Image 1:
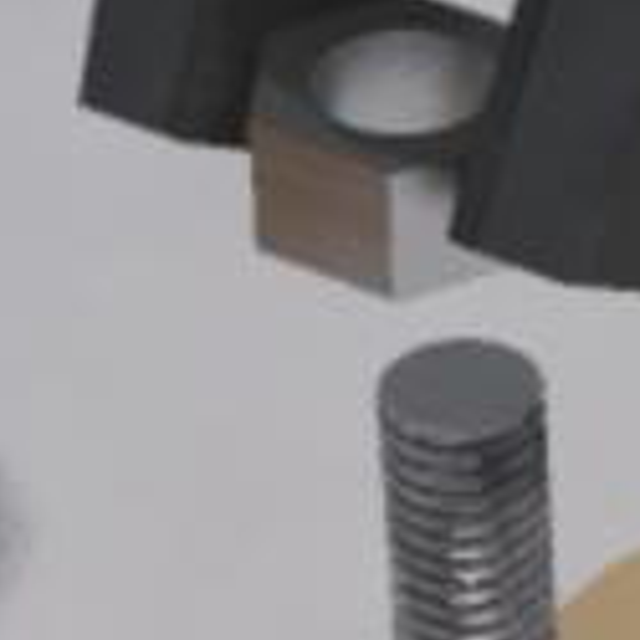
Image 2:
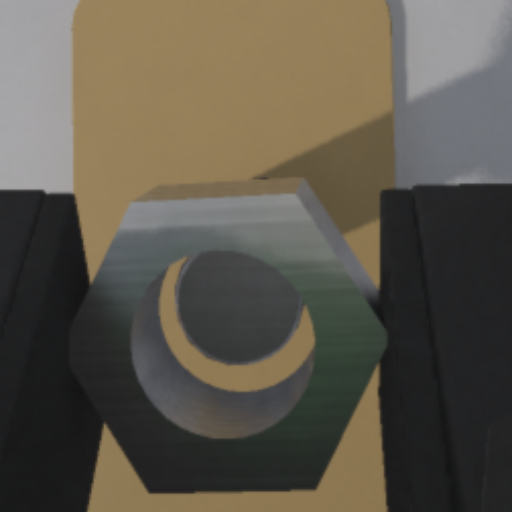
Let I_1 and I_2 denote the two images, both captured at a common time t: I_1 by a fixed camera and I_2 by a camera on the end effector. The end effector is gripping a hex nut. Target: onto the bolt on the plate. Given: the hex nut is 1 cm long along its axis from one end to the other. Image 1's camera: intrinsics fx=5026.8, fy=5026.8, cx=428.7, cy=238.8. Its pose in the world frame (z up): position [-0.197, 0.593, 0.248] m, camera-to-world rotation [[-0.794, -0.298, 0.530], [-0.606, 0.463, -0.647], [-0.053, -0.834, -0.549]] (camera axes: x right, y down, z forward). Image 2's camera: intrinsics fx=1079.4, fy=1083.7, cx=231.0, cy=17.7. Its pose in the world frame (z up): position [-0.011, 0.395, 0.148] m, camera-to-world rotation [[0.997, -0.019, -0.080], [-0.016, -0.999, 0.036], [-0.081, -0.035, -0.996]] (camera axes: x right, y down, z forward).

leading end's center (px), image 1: (407, 209)
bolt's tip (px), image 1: (460, 383)
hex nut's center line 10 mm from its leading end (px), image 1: (403, 83)
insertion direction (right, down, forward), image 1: [0.05, 0.83, 0.55]
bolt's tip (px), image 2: (238, 301)
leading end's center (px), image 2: (239, 308)
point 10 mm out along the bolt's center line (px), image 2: (228, 329)
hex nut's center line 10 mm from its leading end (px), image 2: (222, 343)
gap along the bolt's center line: 15.3 mm
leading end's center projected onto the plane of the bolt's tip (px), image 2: (252, 268)
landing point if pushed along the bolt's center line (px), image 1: (419, 397)
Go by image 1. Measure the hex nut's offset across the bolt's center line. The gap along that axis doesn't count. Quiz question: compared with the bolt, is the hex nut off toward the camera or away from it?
Toward it
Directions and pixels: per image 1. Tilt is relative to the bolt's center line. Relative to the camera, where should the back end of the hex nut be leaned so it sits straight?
Away from the camera
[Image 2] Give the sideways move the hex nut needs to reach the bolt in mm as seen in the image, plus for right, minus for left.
-1.3 mm
